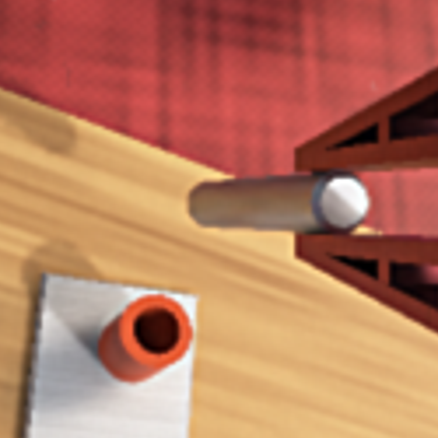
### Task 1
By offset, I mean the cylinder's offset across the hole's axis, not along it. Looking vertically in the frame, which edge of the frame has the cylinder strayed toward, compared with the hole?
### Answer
The top edge
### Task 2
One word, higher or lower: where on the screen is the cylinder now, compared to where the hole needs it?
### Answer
higher
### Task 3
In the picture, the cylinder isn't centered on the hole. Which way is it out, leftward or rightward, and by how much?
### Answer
Rightward, 5.7 mm
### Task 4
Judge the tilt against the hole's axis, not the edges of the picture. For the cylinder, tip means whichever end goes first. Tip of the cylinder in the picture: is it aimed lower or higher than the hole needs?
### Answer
higher
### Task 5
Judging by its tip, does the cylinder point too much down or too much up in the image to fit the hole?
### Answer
up
